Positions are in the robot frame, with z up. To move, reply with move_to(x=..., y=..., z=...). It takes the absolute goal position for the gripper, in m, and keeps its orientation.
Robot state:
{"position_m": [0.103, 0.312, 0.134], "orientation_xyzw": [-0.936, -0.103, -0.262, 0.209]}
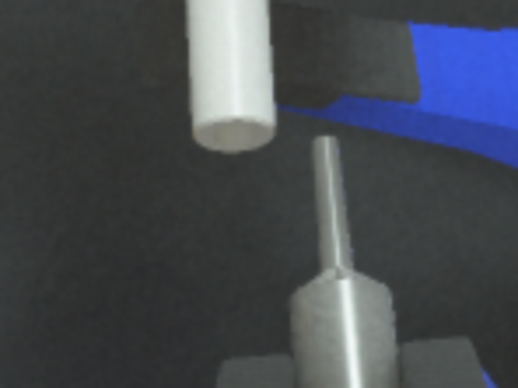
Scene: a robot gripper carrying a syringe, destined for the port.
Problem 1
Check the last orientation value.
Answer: [-0.936, -0.103, -0.262, 0.209]

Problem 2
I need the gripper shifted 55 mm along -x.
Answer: move_to(x=0.048, y=0.312, z=0.134)
